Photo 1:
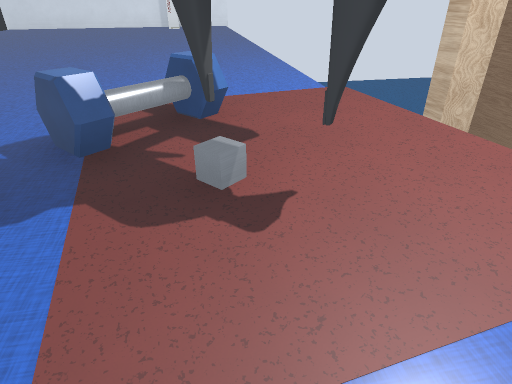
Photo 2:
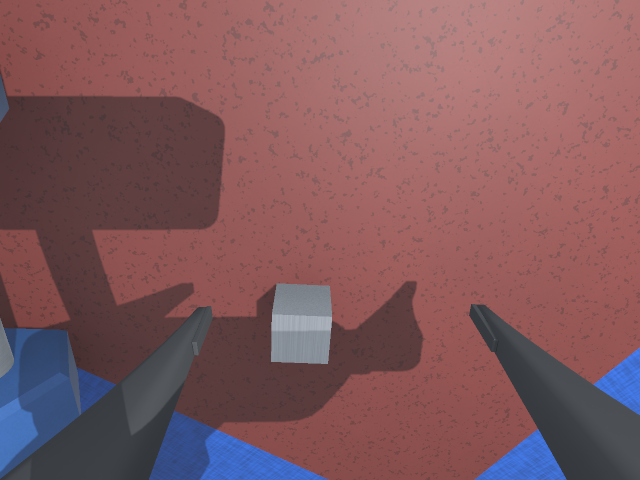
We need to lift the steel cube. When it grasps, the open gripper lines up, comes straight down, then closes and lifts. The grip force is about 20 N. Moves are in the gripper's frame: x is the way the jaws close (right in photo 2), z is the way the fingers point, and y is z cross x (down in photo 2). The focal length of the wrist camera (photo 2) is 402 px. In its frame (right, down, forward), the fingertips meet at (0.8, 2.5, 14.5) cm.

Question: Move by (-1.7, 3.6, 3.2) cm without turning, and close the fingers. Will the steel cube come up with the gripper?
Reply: Yes

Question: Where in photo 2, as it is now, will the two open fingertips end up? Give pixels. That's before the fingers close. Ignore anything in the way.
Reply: (200, 336) and (397, 334)

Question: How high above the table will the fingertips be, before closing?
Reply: 1.2 cm
